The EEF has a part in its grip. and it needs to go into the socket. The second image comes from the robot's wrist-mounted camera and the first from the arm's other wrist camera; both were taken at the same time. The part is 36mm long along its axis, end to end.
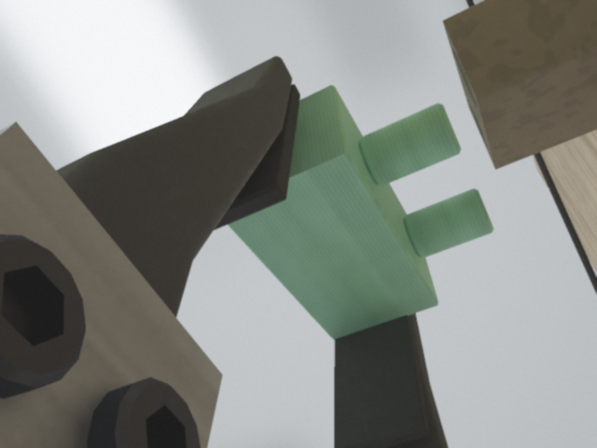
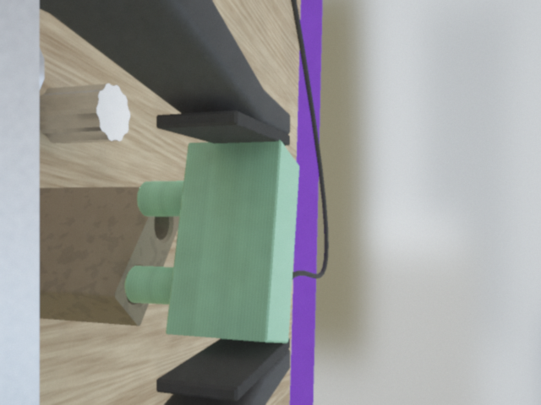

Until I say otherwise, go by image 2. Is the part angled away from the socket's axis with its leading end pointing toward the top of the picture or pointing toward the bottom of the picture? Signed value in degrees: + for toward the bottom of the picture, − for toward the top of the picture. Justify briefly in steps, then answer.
Leading end at (139, 240)
30 mm back along its center line: (258, 242)
If it were straight, that would be at (258, 243)
The difference has a component of 0.3 px toward the top of the picture
At about 4.49 px/mm, that's 0.3 / 4.49 = 0.1 mm
Its back end leans asin(0.1 / 30) = 0° that way
Answer: 0

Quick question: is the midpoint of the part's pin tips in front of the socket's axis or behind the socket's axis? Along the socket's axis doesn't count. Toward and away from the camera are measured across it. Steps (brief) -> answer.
Image 2: leading end at (139, 240), socket at (151, 253)
Image 1: leading end at (470, 171), socket at (472, 104)
Let g be the gap along the axis, d the offset away from image 2's camera, and s the offset downward in image 2
s ≈ -3.1 mm
In image 2 it looks -3.1 mm out along the axis: 0.87 g + 0.49 d + 0.01 s = -3.1
In image 1 it looks 4.2 mm out along the axis: 1.0 g + 0.04 d - 0.02 s = 4.2
Solving: g = 4.7 mm, d = -14.7 mm
Answer: In front

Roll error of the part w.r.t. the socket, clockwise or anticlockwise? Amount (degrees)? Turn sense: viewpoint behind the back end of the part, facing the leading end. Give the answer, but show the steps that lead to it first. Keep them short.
Across its leading end, its midline runs from (130, 301) to (147, 182)
Matched to the socket, that would run from (116, 292) to (158, 195)
So it's rolled about 26° anticlockwise
Answer: Anticlockwise, 26°

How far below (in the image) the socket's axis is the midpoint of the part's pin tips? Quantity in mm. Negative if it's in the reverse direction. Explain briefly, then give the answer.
Leading end at (139, 240), socket at (151, 253)
Gap along the axis ≈ 4.7 mm
Pushed straight in, it lands at (122, 240)
Its miss has a component of 12.3 px toward the top of the picture
Scale that way ≈ 3.94 px/mm
Offset = 12.3 / 3.94 = 3.1 mm
Answer: -3.1

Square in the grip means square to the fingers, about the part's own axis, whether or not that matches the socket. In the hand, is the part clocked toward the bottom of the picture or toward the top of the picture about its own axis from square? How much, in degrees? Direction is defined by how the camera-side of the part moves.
Up, 15°
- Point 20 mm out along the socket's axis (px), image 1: (369, 149)
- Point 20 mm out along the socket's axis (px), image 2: (221, 255)
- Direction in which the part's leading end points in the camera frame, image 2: [-0.96, 0.00, 0.29]
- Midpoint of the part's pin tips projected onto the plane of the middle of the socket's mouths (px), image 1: (498, 159)
